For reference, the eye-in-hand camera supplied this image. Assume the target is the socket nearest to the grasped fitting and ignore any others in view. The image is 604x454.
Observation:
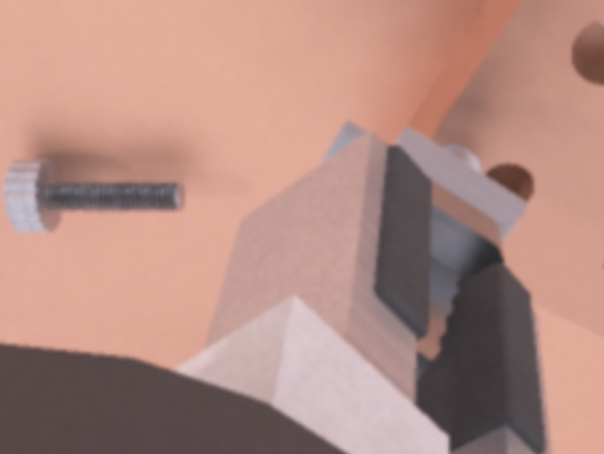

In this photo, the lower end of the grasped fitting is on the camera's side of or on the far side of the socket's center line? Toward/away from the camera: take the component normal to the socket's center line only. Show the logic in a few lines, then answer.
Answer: Tip at x=454, y=170, socket at x=507, y=187
Gap along the axis ≈ 1.3 mm
Pushed straight in, it lands at x=454, y=166
Its miss has a component of 23.1 px towards the camera
Scale that way ≈ 4.83 px/mm
Offset = 23.1 / 4.83 = 4.8 mm
Answer: Camera's side
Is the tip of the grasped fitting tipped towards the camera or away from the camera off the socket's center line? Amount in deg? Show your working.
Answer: Tip at x=454, y=170
20 mm back along its center line: x=436, y=214
If it were straight, that would be at x=454, y=236
The difference has a component of 21.6 px towards the camera
At about 5.23 px/mm, that's 21.6 / 5.23 = 4.1 mm
Its rear end leans asin(4.1 / 20) = 12° that way, so its tip points away from the camera
Answer: Away, 12°
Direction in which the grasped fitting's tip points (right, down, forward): [0.16, -0.46, 0.88]
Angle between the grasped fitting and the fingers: 14°
